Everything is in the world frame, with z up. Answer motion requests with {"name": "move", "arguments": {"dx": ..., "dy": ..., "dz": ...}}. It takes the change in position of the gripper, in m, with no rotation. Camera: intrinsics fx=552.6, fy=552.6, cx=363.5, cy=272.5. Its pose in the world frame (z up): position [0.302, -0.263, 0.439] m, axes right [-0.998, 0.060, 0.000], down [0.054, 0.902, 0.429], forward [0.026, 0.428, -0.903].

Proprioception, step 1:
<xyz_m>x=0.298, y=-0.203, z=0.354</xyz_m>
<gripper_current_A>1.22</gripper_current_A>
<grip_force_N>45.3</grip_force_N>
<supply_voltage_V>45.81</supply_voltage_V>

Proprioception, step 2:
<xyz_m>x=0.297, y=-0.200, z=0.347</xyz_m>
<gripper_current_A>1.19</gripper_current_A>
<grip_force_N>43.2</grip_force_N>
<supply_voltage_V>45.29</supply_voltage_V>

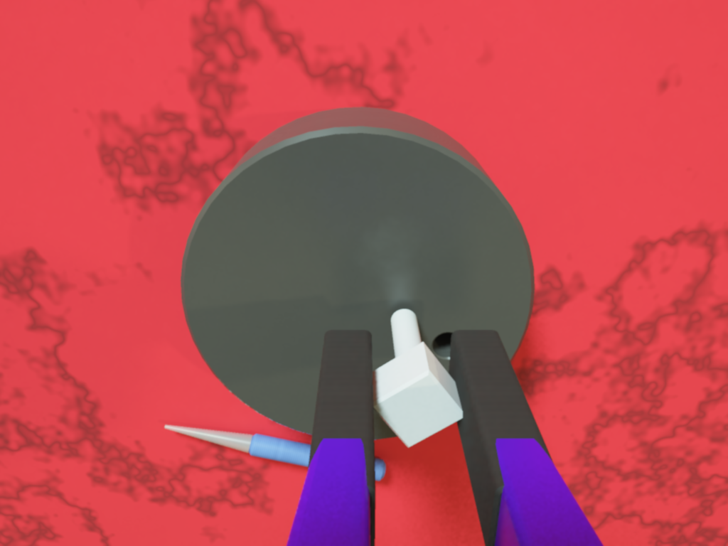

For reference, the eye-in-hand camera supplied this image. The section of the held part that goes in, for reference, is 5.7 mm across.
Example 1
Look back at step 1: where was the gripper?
x=0.298, y=-0.203, z=0.354

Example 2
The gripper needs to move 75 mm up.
{"name": "move", "arguments": {"dx": 0.000, "dy": 0.000, "dz": 0.075}}
